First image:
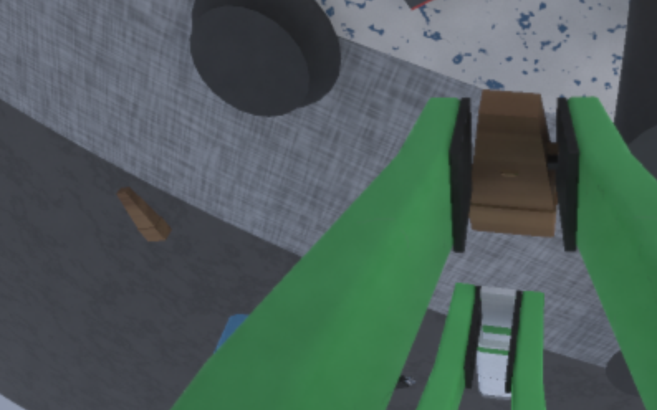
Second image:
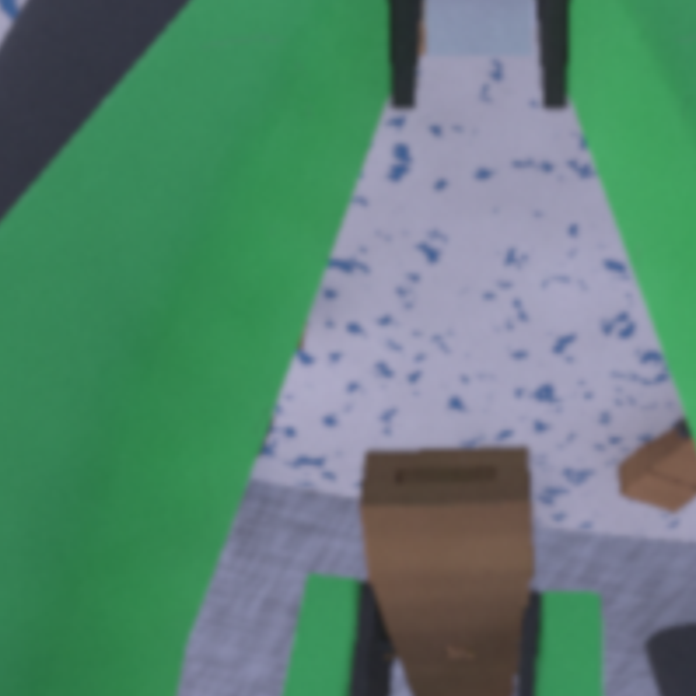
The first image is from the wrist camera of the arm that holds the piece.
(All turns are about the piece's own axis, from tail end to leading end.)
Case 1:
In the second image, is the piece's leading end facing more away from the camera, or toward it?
toward

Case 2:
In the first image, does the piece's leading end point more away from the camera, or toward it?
away

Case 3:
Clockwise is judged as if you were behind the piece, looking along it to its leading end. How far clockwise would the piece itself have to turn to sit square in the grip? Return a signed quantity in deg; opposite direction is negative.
-7

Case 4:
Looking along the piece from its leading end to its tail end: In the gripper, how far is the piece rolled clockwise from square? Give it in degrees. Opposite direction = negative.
-7

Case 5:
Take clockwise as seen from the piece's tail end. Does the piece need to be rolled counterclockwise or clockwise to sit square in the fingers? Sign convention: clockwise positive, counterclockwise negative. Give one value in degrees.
-7

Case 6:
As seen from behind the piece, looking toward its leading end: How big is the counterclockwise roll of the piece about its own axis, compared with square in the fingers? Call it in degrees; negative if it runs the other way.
-7
